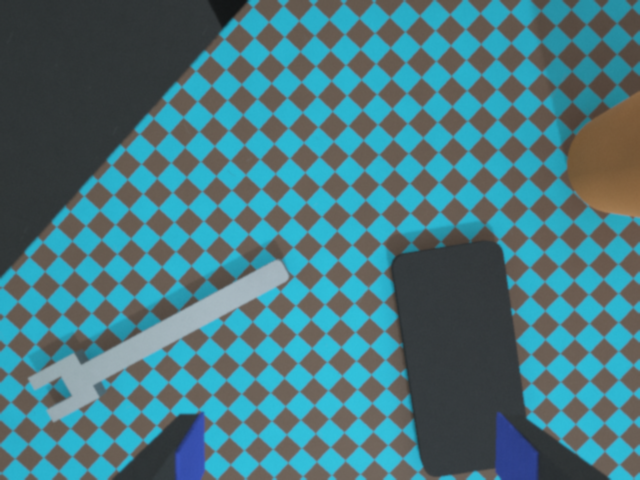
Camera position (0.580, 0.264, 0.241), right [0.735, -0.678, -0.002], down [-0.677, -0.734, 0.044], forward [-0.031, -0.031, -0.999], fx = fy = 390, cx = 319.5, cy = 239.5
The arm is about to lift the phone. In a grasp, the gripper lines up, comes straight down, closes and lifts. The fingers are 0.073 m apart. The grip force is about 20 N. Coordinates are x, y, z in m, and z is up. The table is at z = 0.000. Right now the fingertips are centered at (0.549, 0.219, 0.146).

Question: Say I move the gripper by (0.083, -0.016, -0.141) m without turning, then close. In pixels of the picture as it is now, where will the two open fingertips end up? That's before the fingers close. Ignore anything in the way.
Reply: (390, 240) and (511, 240)

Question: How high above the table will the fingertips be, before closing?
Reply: 0.005 m

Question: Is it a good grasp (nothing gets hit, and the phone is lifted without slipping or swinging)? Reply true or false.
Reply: false

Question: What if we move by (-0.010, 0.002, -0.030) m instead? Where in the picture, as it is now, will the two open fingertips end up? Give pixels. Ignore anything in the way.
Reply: (204, 405) and (427, 405)

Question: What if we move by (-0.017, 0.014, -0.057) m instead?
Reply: (192, 364) and (376, 364)

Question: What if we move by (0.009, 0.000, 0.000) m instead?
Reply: (230, 418) and (522, 419)

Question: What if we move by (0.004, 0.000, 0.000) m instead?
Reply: (214, 432) and (507, 433)

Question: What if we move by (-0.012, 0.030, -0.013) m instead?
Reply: (115, 369) and (374, 370)

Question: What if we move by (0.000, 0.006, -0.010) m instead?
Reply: (200, 406) and (466, 407)

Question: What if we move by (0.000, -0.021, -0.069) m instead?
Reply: (285, 386) and (456, 387)
